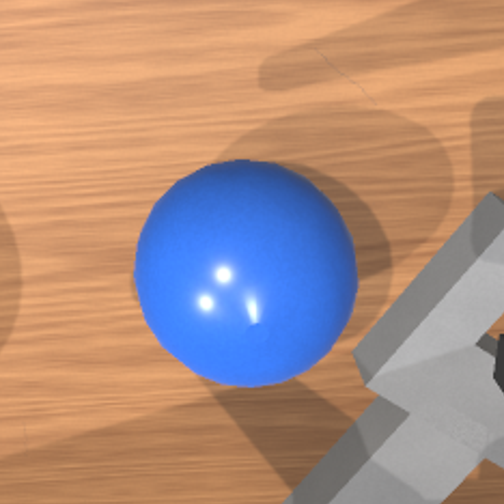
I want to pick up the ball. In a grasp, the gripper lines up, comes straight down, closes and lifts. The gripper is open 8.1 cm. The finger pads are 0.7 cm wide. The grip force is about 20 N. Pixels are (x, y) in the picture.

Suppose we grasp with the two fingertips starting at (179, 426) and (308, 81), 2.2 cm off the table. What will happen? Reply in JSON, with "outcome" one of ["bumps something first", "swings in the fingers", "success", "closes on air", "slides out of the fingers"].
{"outcome": "success"}
